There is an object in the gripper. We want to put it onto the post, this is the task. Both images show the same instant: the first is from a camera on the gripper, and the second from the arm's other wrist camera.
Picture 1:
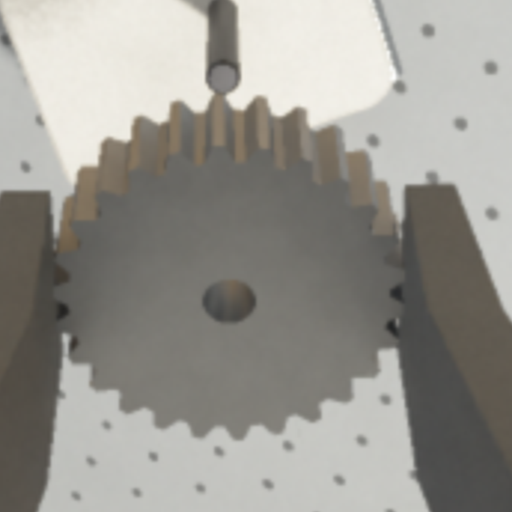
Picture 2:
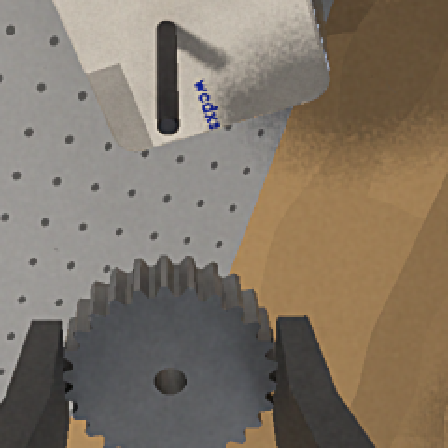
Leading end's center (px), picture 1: (228, 244)
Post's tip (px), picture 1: (223, 78)
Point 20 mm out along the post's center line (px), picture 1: (223, 113)
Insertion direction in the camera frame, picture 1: [0.01, -0.36, 0.93]
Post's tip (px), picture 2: (168, 127)
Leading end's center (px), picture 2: (169, 346)
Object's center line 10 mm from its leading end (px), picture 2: (170, 375)
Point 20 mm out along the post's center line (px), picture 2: (169, 175)
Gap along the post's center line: 76.7 mm
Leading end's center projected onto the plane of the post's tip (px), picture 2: (165, 127)
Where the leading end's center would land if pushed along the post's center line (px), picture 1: (226, 77)
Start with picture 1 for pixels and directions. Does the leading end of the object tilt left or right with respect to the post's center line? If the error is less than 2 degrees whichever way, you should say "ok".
ok
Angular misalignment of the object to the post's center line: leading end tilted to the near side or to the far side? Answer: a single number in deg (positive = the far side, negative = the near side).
-12
